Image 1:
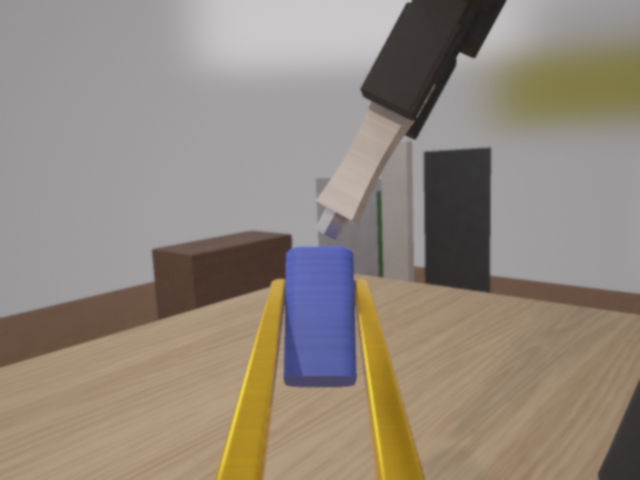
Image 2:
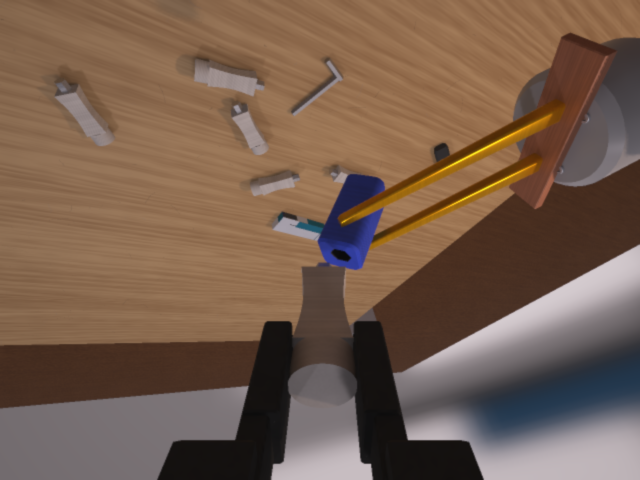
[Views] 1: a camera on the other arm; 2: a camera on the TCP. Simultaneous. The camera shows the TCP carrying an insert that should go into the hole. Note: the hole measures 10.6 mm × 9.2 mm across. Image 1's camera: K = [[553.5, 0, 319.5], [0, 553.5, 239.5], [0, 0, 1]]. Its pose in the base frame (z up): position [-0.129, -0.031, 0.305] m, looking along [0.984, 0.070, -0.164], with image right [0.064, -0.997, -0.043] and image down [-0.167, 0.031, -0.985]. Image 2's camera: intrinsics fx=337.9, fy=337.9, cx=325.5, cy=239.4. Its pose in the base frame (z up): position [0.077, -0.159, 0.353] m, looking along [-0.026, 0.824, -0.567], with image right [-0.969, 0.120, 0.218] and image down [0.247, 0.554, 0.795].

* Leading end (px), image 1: (326, 234)
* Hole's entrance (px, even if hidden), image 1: (323, 255)
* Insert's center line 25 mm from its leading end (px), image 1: (357, 176)
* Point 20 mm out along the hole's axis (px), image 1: (323, 206)
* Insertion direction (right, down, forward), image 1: [0.00, 0.91, -0.41]
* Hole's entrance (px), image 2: (340, 255)
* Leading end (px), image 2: (323, 270)
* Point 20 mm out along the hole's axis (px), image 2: (326, 291)
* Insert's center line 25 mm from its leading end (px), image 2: (323, 301)
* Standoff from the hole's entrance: 10.4 mm
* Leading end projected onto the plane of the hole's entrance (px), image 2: (331, 252)
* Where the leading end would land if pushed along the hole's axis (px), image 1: (326, 260)

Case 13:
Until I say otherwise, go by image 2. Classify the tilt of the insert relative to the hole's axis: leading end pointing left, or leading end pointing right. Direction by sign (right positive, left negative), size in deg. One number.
-12

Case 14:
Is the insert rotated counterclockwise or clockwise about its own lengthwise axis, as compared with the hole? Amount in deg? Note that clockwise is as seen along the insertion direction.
Clockwise, 5°

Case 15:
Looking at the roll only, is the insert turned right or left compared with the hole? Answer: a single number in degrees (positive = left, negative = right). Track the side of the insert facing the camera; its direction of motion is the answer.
-5

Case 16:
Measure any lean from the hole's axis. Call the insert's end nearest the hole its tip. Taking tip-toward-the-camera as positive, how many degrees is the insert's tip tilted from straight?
-37 degrees

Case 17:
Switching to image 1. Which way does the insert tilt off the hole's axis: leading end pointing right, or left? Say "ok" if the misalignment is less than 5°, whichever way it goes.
Left

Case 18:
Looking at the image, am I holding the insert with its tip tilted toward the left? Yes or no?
Yes
